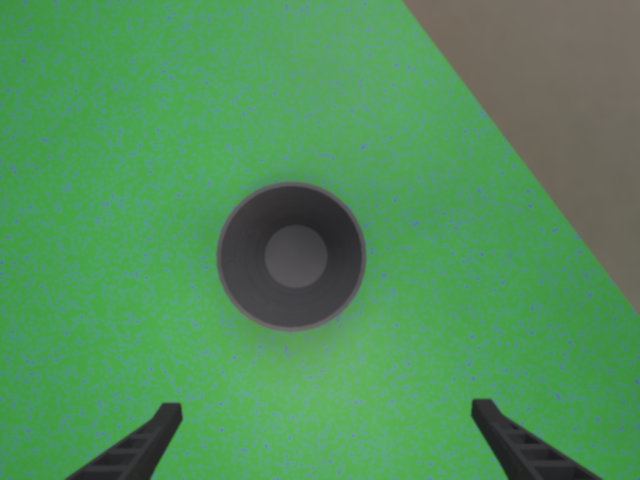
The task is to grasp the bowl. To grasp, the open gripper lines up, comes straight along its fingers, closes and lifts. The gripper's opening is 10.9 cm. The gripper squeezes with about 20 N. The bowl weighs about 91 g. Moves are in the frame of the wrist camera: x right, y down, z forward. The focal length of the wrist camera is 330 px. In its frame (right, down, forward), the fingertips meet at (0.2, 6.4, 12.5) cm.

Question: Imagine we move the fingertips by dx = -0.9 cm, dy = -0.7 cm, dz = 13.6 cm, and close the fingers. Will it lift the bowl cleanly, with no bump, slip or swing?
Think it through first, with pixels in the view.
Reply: Open fingertips: (242, 312) and (380, 310)
Their height above the table: 3.3 cm
Way in: clear.
The fingers overlap it by 1.6 cm from their tips.
They only catch its edge, so the first finger pushes it aside.
Answer: No
